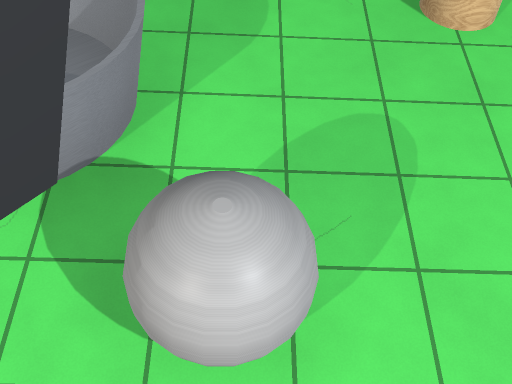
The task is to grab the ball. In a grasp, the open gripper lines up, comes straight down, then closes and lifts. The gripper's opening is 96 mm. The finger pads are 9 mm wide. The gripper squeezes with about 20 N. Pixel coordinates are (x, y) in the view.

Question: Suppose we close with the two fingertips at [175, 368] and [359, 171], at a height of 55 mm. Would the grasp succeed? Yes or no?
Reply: No
